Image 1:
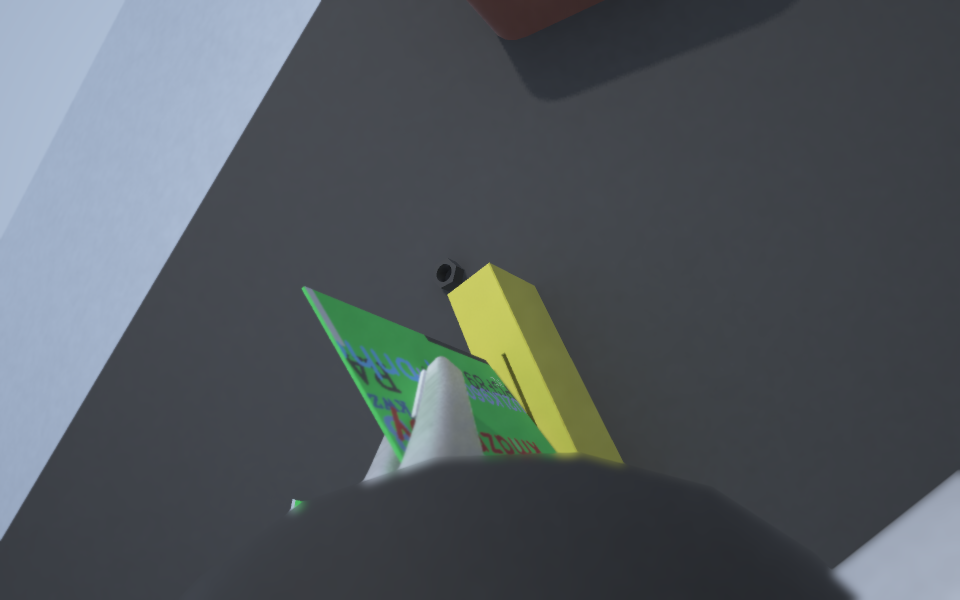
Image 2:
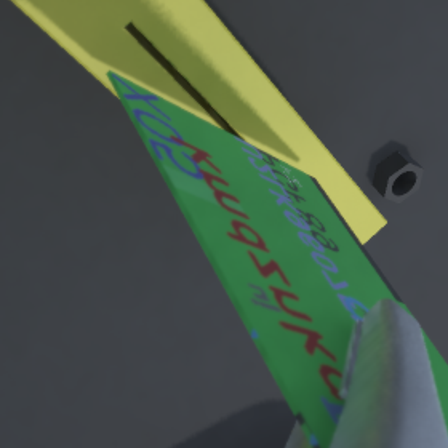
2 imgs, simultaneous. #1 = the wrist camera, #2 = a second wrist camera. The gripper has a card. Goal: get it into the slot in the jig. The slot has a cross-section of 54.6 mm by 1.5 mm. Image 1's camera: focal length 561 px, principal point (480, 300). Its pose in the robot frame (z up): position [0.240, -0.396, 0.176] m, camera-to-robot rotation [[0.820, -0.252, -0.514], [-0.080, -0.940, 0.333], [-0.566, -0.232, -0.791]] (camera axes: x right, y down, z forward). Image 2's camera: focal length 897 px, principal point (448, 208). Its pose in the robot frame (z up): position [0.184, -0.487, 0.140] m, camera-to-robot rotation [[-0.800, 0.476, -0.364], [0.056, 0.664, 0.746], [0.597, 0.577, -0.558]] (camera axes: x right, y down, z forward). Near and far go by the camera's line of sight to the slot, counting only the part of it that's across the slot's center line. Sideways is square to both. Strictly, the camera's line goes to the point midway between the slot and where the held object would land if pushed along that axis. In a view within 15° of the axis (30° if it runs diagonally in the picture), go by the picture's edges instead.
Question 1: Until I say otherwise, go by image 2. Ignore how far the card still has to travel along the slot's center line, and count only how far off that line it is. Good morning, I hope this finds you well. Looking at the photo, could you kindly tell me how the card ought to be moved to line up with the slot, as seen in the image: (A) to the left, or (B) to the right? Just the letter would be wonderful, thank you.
B
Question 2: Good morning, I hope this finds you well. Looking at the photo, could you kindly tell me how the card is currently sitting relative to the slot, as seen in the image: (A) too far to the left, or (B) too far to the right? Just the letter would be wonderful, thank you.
A
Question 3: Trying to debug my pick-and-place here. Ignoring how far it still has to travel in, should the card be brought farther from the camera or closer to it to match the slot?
Closer
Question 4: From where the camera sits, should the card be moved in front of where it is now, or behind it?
in front
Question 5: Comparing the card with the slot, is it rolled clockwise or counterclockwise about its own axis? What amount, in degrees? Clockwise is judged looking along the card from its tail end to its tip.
14 degrees counterclockwise
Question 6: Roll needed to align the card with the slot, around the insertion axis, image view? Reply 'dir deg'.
cw 14
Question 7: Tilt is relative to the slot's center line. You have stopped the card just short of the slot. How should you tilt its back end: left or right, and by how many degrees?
Right, 6°
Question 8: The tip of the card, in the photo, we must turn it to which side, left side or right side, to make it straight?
left
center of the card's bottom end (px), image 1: (529, 419)
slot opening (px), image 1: (533, 424)
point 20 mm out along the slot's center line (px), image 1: (501, 420)
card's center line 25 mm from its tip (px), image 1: (493, 409)
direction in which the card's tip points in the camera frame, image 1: [0.49, 0.28, 0.82]
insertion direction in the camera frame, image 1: [0.57, 0.23, 0.79]
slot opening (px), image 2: (216, 117)
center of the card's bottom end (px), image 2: (223, 132)
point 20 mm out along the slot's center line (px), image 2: (268, 176)
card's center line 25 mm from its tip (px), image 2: (279, 218)
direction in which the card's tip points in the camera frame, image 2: [-0.52, -0.64, 0.56]
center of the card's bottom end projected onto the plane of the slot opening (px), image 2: (216, 123)
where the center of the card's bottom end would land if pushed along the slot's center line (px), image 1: (534, 419)
